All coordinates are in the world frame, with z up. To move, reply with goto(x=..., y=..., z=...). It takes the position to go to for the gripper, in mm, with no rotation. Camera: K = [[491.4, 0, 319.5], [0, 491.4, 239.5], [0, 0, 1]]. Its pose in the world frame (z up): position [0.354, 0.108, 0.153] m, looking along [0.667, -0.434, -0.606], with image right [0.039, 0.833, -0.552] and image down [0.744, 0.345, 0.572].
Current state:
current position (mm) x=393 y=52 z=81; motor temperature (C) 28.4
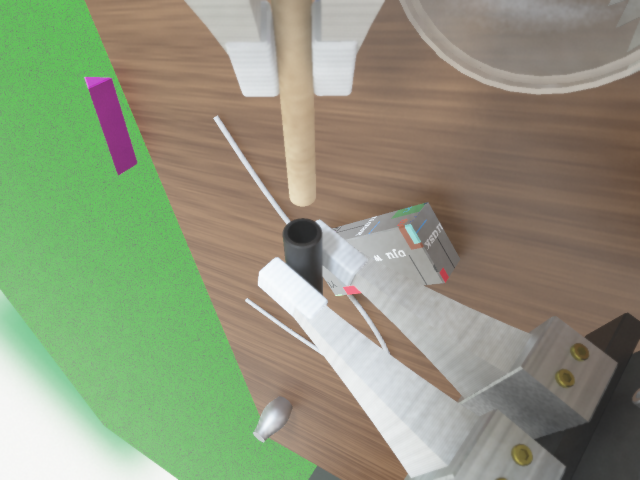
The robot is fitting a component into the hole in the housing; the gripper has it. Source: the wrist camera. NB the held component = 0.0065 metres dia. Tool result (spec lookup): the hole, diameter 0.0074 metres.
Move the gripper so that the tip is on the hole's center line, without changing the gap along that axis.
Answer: goto(x=394, y=54, z=85)
